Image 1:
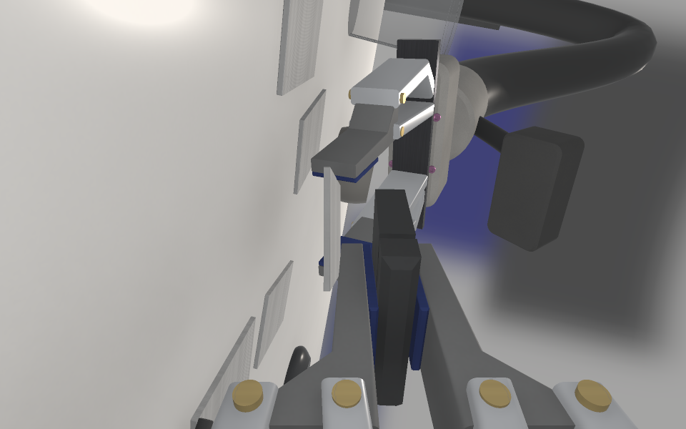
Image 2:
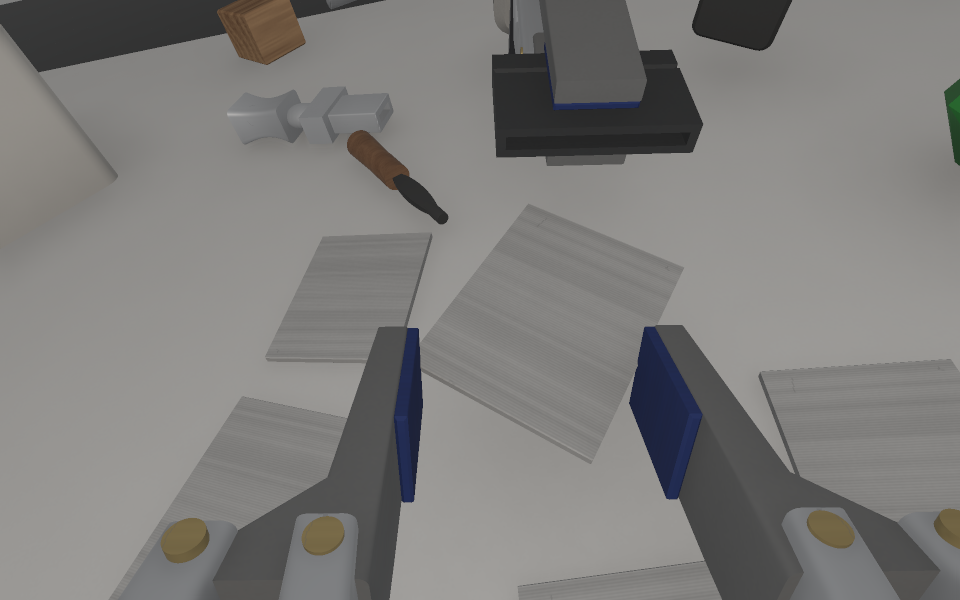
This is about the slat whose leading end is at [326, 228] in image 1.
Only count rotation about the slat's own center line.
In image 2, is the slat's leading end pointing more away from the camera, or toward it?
Away
